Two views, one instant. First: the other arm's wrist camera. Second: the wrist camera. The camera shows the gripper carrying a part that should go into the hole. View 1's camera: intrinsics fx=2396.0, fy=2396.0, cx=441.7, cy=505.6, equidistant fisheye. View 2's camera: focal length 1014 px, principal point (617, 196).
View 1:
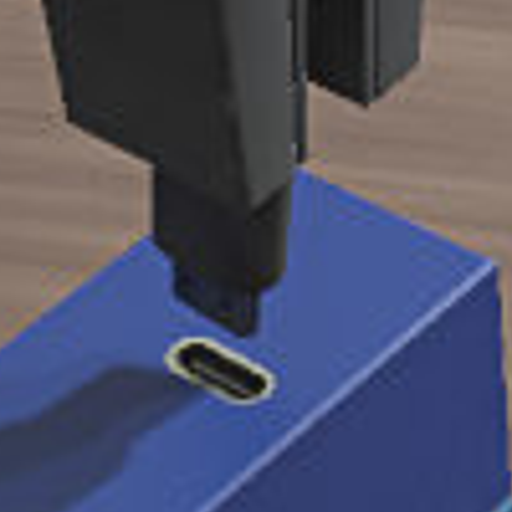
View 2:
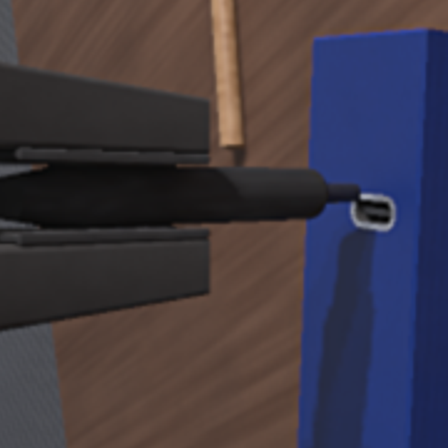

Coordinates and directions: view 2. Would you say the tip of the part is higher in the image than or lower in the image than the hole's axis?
higher
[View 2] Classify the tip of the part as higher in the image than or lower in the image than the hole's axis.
higher
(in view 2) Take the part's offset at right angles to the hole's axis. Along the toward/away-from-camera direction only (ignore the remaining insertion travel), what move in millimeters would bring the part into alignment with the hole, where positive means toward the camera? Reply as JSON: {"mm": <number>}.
{"mm": 2}
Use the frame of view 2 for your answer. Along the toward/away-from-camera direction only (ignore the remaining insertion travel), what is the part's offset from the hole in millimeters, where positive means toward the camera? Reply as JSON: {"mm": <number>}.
{"mm": -2}
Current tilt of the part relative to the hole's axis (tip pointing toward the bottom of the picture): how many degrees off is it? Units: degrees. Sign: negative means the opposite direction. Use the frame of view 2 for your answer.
-1
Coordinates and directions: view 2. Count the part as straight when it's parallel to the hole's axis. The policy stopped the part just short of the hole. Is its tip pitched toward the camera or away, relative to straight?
Its tip is pitched away from the camera.
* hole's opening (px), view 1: (219, 371)
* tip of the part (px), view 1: (215, 310)
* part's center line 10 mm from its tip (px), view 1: (218, 226)
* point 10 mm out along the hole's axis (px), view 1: (203, 276)
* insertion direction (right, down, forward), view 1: [0.06, 0.69, 0.72]
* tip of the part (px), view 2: (339, 193)
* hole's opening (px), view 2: (372, 211)
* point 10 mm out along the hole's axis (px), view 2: (303, 212)
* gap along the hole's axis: 4 mm
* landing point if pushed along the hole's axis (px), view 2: (365, 193)
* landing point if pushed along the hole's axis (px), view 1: (221, 345)
